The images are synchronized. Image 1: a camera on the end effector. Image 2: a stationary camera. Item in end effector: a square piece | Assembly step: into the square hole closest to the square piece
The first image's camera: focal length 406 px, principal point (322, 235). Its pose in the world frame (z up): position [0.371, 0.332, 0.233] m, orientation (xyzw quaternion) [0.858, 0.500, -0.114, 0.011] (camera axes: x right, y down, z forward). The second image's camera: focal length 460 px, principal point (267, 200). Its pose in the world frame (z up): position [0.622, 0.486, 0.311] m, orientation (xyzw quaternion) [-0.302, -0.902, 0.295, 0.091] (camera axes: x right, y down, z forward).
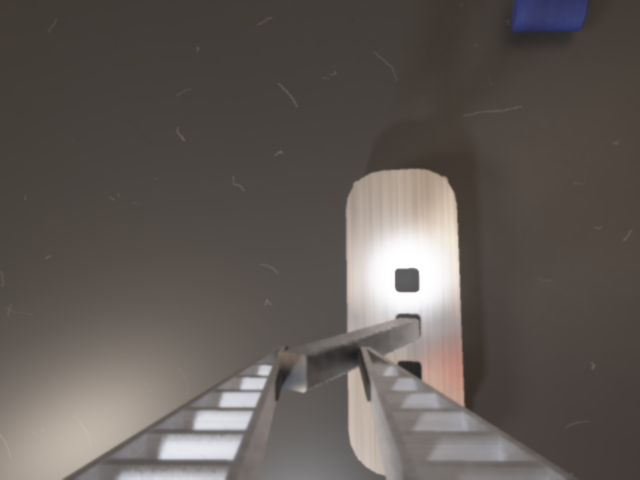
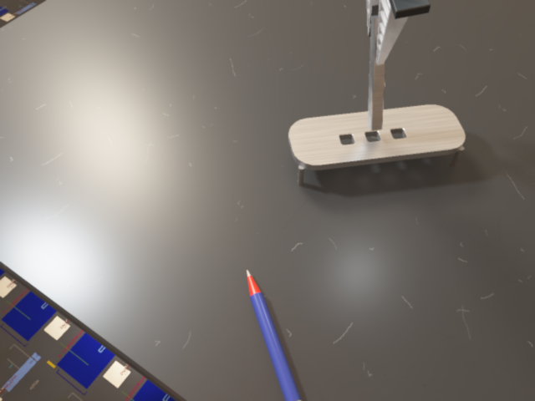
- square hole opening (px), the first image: (408, 326)
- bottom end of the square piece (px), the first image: (408, 329)
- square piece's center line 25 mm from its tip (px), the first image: (385, 337)
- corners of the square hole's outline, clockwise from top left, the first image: (395, 314), (420, 314), (421, 339), (396, 338)
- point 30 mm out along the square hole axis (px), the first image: (408, 335)
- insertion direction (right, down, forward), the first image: [0.21, 0.10, 0.97]
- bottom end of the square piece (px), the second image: (374, 127)
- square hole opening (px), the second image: (372, 136)
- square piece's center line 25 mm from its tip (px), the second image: (376, 98)
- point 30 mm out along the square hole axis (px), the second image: (379, 109)
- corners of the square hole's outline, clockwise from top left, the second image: (364, 131), (377, 130), (381, 140), (368, 141)
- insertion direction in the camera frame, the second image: [0.01, 0.59, 0.81]
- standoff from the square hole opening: 10.0 mm
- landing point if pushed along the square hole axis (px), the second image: (372, 136)
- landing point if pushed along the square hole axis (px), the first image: (408, 326)
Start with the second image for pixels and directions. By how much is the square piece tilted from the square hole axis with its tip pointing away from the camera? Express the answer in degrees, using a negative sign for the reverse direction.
-19
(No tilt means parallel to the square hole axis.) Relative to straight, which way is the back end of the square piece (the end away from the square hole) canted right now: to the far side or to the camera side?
Far side
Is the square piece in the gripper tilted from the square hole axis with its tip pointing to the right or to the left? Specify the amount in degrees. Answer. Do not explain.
10 deg right
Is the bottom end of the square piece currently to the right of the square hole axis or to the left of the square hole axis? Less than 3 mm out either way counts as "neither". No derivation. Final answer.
neither
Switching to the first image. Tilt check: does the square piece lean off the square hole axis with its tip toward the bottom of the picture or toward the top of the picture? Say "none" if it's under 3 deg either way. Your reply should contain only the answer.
none
